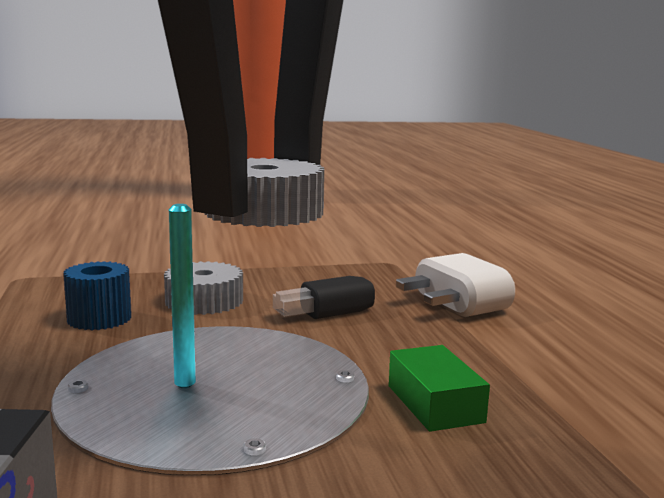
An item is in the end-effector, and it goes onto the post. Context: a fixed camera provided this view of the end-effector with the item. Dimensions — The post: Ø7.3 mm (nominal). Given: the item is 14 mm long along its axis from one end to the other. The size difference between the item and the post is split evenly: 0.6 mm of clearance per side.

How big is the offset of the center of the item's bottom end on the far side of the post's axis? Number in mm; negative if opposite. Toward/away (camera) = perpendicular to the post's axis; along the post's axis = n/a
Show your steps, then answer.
Bottom at x=264, y=212, post at x=179, y=205
Gap along the axis ≈ 1.4 mm
Pushed straight on, it lands at x=264, y=217
Its miss has a component of 12.4 px nearer to the camera
Scale that way ≈ 0.7 px/mm
Offset = 12.4 / 0.7 = 17.7 mm
So: -17.7
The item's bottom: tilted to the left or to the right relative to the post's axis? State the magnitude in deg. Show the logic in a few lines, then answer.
Bottom at x=264, y=212
10 mm back along its center line: x=264, y=180
If it were straight, that would be at x=264, y=180
The difference has a component of 0.0 px to the left
At about 3.33 px/mm, that's 0.0 / 3.33 = 0.0 mm
Its back end leans asin(0.0 / 10) = 0° that way
So: 0°
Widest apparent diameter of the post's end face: 14 px
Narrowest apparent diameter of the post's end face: 3 px
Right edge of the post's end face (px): x=187, y=205
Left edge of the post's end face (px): x=172, y=205
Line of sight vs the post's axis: 78°
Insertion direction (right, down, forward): [-0.03, 0.96, 0.27]
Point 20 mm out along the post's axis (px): x=178, y=143
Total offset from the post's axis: 31.5 mm
